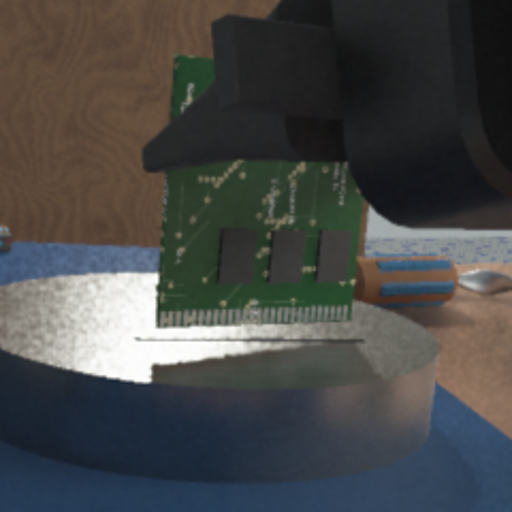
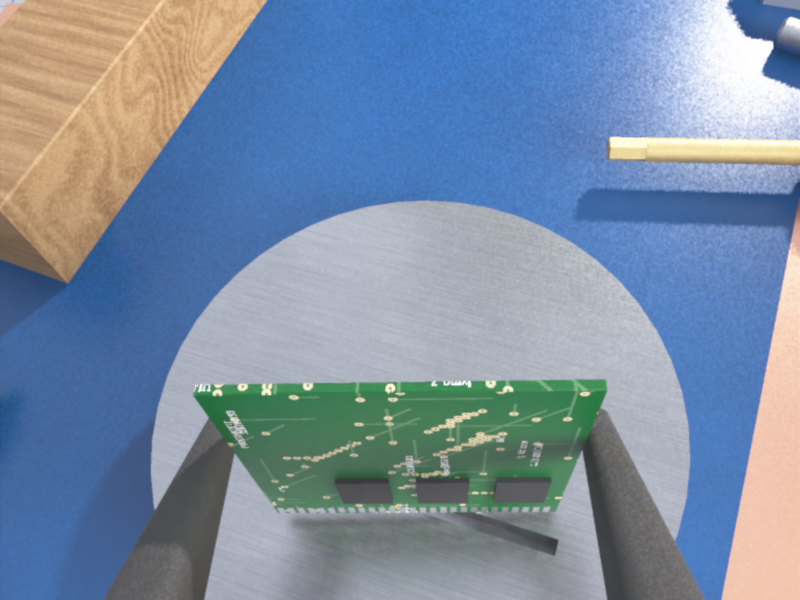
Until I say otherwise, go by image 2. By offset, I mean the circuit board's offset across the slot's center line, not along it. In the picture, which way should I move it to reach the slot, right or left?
right
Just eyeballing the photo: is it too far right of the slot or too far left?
It's too far left.
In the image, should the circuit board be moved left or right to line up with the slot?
Right
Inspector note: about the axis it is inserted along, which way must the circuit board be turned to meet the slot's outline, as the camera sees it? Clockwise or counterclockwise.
clockwise
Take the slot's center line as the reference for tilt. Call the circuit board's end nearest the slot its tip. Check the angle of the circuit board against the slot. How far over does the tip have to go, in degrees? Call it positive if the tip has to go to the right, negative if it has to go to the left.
+1.9°
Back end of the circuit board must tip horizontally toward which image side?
Left
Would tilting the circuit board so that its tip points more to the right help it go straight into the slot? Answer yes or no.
yes
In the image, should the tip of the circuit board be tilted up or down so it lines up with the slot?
up
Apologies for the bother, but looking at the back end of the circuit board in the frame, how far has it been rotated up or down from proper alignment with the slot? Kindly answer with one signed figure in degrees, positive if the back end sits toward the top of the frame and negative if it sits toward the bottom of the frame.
+1.6°
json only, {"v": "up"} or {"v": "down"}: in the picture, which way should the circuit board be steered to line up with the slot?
{"v": "up"}
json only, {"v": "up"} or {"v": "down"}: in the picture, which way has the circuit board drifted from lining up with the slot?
{"v": "down"}
